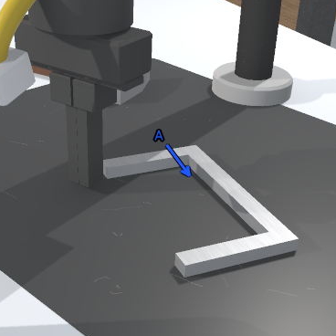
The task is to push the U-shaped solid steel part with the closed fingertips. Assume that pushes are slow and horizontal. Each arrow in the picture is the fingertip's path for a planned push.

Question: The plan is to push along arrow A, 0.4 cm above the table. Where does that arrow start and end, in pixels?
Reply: From [167, 145] to [189, 175]

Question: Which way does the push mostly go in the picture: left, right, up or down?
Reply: down

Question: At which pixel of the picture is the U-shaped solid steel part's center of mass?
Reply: [208, 198]

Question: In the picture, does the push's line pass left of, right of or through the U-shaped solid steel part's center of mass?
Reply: Through it

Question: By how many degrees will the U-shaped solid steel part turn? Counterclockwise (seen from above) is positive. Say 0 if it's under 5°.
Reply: 0
